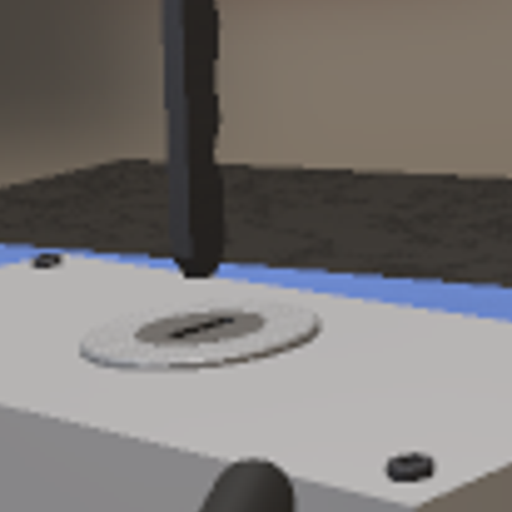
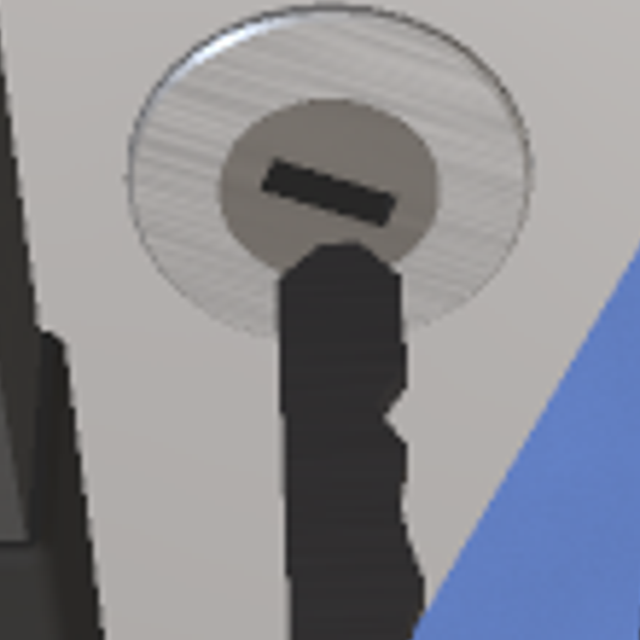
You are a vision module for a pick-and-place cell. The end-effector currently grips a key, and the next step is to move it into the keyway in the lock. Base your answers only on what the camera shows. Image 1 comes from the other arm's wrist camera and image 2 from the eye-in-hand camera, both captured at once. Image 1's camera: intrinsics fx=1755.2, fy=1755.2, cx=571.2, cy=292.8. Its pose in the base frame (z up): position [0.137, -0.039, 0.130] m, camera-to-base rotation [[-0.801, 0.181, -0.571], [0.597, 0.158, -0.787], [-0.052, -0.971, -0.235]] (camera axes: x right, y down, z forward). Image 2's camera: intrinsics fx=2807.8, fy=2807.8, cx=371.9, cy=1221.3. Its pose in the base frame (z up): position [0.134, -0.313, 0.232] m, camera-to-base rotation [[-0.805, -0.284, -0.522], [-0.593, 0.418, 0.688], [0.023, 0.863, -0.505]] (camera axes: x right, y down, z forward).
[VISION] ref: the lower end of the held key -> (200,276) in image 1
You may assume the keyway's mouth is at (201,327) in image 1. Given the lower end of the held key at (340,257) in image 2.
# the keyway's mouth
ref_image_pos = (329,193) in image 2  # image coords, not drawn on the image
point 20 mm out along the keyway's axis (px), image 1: (182,148)
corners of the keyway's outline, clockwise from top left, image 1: (162,335), (223,317), (239,320), (178,338)
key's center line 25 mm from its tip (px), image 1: (192,47)
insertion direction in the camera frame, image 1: [0.05, 0.97, 0.23]
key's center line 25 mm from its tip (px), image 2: (356,567)
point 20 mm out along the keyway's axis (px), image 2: (334,415)
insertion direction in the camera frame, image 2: [-0.02, -0.86, 0.50]
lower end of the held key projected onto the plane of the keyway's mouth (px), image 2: (339,196)
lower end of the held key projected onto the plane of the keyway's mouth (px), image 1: (206,326)
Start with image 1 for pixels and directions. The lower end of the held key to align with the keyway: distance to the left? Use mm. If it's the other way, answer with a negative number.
+0.5
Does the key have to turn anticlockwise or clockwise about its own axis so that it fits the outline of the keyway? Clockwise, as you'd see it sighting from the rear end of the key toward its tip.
clockwise
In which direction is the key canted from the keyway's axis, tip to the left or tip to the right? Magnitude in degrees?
left, 4°
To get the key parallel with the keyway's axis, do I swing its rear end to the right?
no
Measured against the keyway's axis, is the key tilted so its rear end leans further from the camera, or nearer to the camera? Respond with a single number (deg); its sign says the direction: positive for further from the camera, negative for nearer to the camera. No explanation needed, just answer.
-1
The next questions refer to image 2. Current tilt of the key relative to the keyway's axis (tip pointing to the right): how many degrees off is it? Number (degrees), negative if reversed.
-1
